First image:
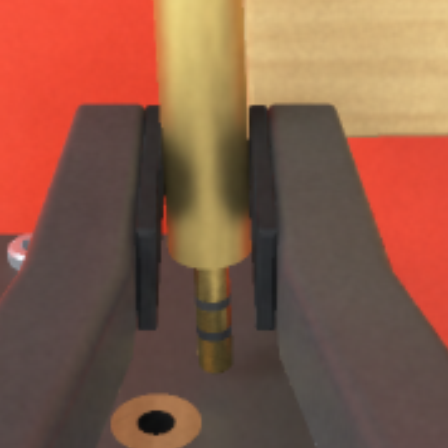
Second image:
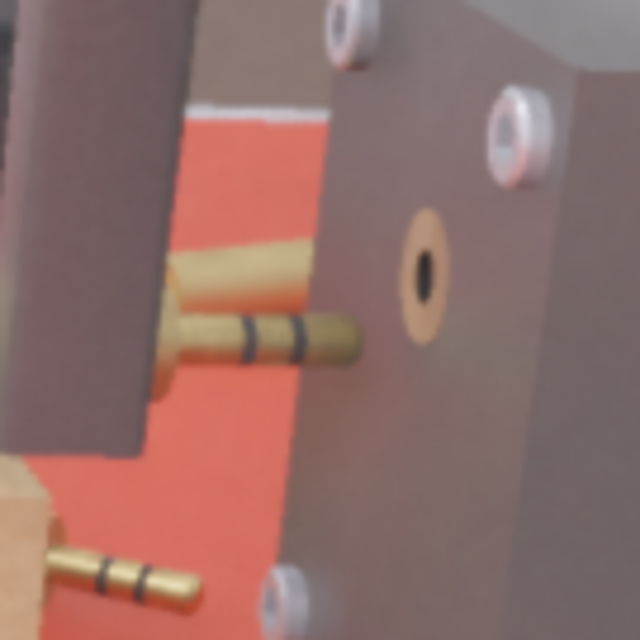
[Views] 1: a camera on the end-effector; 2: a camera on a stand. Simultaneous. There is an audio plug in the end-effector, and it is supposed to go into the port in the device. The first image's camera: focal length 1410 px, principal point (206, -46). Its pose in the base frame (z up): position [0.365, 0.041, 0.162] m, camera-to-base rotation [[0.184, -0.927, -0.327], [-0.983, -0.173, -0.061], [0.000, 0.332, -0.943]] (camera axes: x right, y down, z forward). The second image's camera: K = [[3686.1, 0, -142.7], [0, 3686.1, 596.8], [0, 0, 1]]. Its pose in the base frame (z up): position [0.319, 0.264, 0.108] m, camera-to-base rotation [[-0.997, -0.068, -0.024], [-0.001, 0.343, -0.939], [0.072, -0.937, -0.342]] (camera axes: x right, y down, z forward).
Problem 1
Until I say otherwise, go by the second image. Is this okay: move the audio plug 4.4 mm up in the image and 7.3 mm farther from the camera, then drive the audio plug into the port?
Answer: Not yet. That move goes the wrong way. Swing the audio plug's back end 2° farther from the camera, pivoting on its tip. Move the audio plug 4.4 mm up in the image and 7.3 mm closer to the camera. Then push it straight in.

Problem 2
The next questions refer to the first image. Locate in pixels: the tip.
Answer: (216, 366)

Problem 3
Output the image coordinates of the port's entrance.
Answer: (156, 422)

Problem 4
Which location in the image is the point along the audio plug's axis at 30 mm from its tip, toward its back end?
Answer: (202, 98)

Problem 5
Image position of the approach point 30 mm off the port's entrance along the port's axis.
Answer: (152, 147)

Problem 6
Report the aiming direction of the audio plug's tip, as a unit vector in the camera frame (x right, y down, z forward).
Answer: [0.04, 0.94, 0.33]

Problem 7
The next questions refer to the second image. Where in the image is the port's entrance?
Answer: (424, 276)

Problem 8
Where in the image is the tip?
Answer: (356, 341)

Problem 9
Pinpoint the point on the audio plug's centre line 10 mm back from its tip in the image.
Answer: (216, 340)

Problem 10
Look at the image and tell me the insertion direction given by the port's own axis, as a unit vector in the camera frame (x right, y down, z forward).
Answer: [0.98, 0.00, 0.20]

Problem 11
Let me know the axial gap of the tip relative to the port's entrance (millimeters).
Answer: 2.0 mm

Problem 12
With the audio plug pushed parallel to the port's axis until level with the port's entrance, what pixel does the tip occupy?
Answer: (385, 341)

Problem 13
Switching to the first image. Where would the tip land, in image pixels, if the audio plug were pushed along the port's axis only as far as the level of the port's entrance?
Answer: (216, 383)
